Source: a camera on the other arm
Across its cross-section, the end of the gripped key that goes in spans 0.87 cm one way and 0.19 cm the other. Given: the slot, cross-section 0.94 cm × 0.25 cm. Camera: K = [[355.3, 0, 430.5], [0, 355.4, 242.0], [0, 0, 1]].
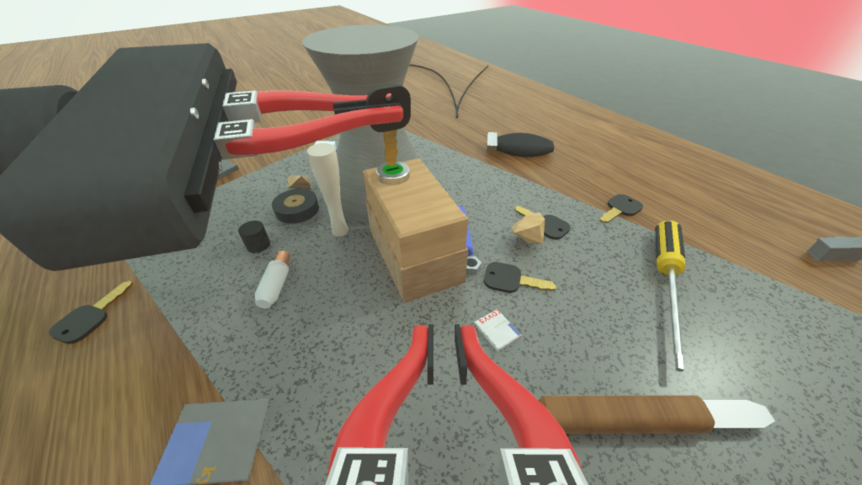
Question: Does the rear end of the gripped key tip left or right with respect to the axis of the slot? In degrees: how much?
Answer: Right, 2°

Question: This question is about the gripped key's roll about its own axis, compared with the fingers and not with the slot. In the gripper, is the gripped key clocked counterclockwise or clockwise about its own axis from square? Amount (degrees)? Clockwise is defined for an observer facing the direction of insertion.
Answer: Unclear from this view: somewhere between 3° counterclockwise and 39° counterclockwise. I'd look again from closer, or from another side.

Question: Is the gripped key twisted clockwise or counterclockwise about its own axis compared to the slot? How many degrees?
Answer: Unclear from this view: somewhere between 6° clockwise and 29° counterclockwise. A closer look or another angle would help.

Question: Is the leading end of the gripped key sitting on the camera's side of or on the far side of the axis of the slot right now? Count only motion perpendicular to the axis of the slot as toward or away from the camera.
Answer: Camera's side

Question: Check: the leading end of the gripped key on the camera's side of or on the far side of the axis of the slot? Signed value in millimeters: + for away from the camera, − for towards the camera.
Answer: -13

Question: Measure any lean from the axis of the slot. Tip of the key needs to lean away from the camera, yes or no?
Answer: No

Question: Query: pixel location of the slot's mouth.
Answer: (392, 169)

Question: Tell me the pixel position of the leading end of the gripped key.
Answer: (392, 164)

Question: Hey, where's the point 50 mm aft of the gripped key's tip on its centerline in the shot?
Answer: (388, 88)

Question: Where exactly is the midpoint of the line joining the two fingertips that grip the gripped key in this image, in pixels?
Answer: (399, 106)

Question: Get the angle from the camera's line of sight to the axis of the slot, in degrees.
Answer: 59°

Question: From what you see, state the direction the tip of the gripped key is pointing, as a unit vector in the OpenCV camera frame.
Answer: [-0.03, 0.70, 0.72]

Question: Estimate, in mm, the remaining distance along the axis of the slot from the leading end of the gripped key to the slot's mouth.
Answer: 11 mm

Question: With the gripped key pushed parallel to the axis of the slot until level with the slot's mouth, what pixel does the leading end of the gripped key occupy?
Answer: (393, 179)

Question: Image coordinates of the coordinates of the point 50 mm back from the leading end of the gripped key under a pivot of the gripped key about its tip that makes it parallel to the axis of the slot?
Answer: (385, 86)

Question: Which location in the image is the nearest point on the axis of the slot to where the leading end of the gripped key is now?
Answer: (391, 155)
